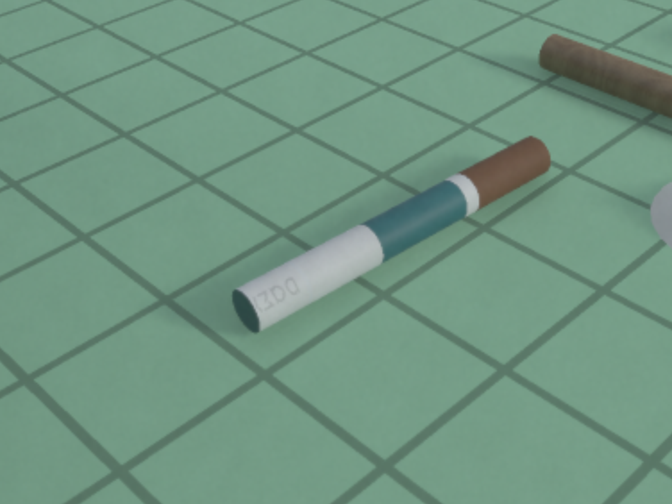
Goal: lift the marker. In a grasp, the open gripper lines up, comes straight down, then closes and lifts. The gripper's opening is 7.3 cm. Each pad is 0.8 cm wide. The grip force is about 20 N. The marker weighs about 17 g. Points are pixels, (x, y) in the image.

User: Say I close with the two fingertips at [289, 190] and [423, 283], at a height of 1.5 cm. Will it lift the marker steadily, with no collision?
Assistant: No.
